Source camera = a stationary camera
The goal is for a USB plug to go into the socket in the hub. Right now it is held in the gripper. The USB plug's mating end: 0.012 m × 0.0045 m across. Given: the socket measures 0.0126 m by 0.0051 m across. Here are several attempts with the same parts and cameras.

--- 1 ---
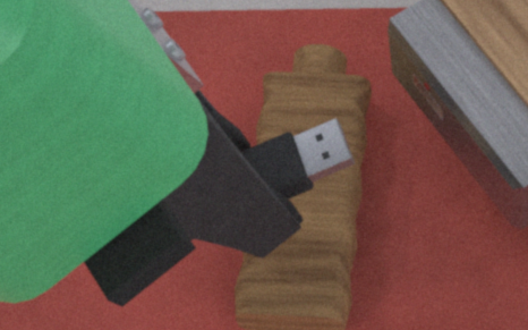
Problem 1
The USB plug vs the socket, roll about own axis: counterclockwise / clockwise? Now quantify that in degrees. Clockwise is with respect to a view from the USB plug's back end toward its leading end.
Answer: 0°
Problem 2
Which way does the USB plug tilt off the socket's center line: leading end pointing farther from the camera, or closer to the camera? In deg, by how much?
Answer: Closer, 17°
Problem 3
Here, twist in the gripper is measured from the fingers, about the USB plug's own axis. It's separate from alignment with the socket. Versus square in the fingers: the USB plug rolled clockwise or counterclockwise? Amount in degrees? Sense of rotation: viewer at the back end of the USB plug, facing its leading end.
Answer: Counterclockwise, 2°
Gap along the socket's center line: 25 mm

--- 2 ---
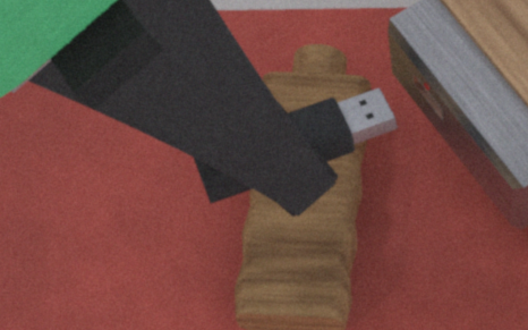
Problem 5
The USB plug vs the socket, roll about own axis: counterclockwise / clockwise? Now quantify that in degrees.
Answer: Counterclockwise, 16°
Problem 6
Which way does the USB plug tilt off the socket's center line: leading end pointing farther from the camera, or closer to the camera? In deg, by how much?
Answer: Closer, 5°
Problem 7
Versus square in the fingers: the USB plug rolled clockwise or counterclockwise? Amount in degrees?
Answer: Counterclockwise, 4°
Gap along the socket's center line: 10 mm

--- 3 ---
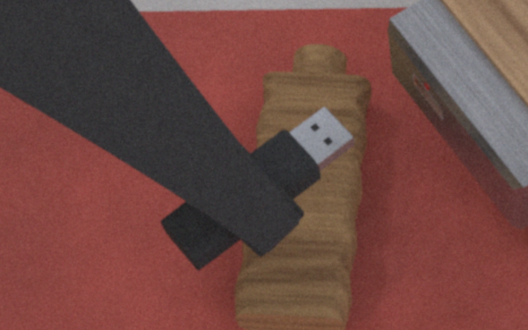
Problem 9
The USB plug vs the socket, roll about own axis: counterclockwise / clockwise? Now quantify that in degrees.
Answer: Counterclockwise, 1°
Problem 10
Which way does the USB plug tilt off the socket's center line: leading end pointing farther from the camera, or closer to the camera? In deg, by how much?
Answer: Farther, 3°
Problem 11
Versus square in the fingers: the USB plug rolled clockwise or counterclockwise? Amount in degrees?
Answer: Clockwise, 27°
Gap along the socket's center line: 23 mm

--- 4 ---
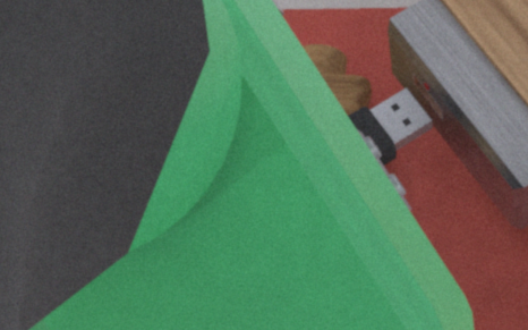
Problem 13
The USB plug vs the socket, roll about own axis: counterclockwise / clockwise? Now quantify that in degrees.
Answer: Counterclockwise, 1°
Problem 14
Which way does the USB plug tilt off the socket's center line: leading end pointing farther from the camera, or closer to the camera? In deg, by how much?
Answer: 0°
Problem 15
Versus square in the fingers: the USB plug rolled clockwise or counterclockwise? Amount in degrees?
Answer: Counterclockwise, 18°
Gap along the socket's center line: 3 mm

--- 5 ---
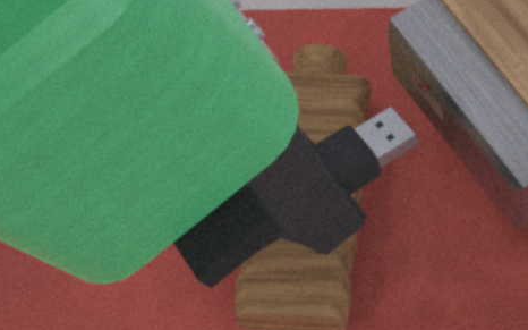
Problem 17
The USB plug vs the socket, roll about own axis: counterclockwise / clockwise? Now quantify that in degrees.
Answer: Counterclockwise, 13°
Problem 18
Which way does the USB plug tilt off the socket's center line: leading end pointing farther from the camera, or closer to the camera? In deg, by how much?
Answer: 0°
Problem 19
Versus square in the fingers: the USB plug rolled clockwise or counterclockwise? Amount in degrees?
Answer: Counterclockwise, 11°
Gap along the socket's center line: 9 mm

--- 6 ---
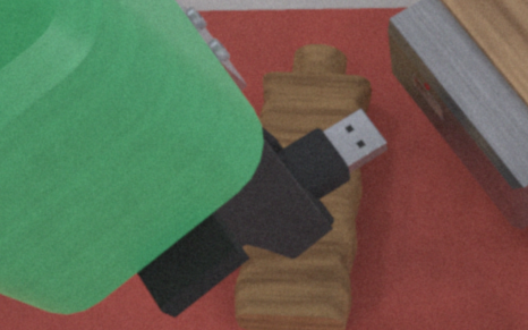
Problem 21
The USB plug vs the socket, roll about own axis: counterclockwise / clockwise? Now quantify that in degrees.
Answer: 0°
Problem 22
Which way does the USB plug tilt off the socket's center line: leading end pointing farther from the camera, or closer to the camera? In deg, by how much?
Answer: 0°
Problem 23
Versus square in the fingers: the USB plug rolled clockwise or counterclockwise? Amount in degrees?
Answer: 0°
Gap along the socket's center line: 16 mm

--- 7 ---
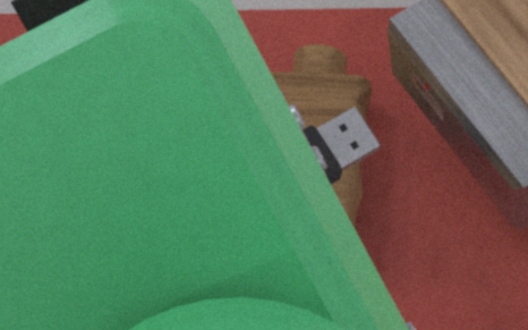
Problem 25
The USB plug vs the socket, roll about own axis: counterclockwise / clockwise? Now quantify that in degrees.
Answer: Clockwise, 14°
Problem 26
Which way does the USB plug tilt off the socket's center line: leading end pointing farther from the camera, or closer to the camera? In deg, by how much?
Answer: Farther, 3°
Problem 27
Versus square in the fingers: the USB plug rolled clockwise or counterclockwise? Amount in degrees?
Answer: Counterclockwise, 21°
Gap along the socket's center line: 19 mm

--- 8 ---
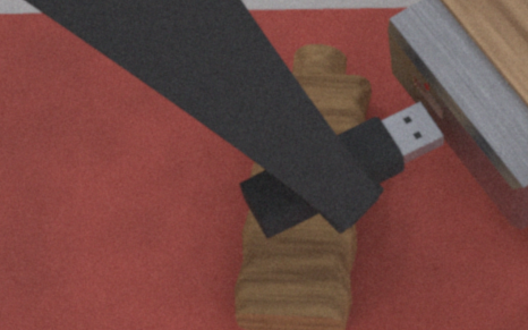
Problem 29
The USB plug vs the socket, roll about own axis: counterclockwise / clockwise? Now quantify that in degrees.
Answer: Counterclockwise, 3°
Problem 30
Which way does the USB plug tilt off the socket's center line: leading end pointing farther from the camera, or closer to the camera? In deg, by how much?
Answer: 0°
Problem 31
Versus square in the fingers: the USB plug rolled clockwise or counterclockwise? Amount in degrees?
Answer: Clockwise, 30°
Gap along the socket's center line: 4 mm
